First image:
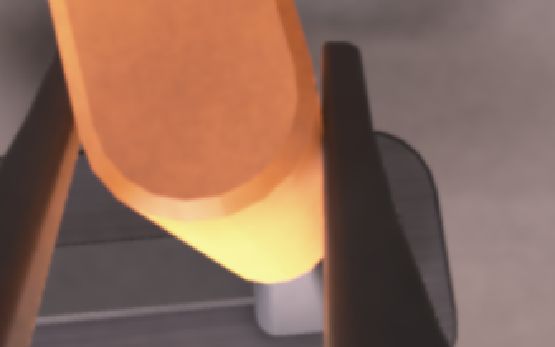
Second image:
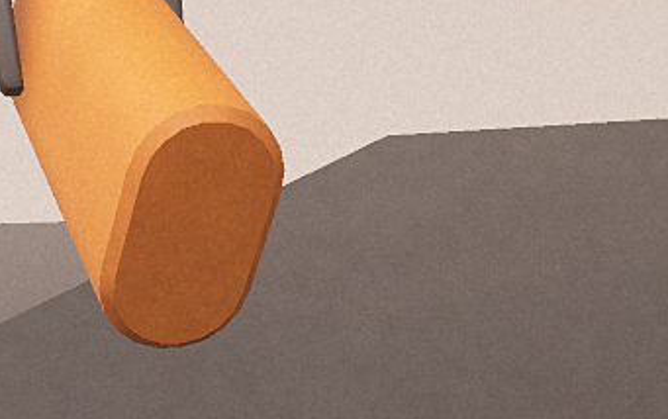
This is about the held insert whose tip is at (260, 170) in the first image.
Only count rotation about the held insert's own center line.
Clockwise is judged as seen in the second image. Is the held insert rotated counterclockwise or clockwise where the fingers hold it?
Clockwise
